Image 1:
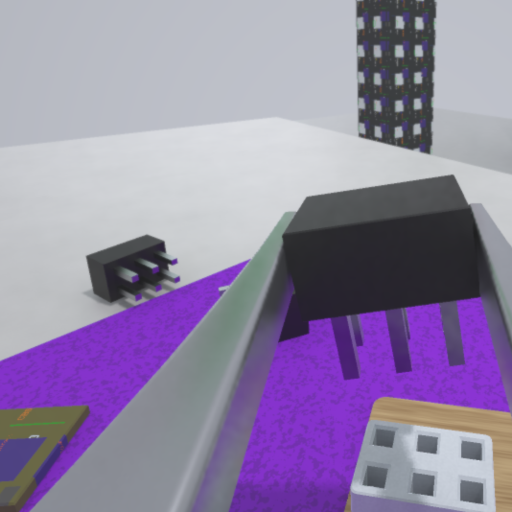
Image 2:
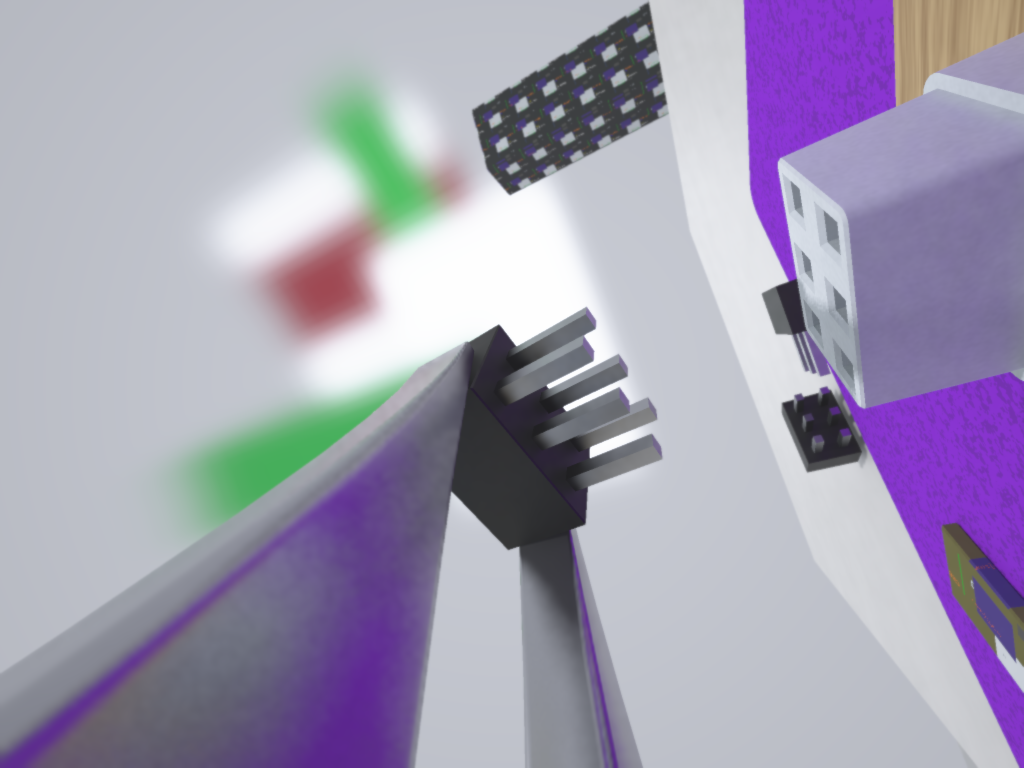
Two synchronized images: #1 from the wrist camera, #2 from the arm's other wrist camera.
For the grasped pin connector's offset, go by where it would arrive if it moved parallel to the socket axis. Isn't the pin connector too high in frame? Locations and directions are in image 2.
No
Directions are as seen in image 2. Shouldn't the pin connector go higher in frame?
Yes
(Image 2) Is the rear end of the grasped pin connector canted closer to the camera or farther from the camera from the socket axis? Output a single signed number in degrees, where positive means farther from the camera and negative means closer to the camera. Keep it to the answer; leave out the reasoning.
6
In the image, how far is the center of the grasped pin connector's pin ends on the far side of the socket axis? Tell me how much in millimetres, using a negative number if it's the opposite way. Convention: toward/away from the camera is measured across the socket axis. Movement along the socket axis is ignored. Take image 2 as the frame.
4
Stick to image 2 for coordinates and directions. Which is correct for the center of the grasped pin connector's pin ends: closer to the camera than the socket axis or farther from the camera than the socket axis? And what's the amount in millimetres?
4 mm farther
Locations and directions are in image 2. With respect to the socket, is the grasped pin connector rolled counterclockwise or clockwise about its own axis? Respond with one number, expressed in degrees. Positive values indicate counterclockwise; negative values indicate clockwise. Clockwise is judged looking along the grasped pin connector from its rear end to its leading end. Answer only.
9
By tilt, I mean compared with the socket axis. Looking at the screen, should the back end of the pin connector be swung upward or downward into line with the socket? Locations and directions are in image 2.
upward
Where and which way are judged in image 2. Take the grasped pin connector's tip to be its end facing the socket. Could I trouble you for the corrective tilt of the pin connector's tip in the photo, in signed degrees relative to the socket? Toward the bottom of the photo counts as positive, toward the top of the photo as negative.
+7°
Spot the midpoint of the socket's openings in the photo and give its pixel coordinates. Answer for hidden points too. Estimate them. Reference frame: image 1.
(425, 461)
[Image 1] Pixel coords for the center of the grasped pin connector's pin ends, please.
(403, 350)
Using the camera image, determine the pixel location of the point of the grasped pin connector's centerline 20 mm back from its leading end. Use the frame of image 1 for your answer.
(390, 276)
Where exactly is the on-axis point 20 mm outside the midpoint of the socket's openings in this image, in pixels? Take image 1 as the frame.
(427, 398)
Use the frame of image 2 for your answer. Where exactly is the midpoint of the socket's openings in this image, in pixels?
(819, 286)
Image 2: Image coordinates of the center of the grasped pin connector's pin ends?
(624, 381)
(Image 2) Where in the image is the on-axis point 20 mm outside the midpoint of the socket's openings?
(687, 331)
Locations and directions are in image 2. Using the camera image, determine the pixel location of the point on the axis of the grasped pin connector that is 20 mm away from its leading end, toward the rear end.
(536, 422)
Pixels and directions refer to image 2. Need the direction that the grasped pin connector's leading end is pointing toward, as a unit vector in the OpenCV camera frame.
[0.79, -0.42, -0.45]
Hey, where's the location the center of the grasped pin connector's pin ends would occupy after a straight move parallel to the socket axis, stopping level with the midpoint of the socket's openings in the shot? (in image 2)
(824, 316)
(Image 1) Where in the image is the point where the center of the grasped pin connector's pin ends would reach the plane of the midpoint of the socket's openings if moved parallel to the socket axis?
(402, 457)
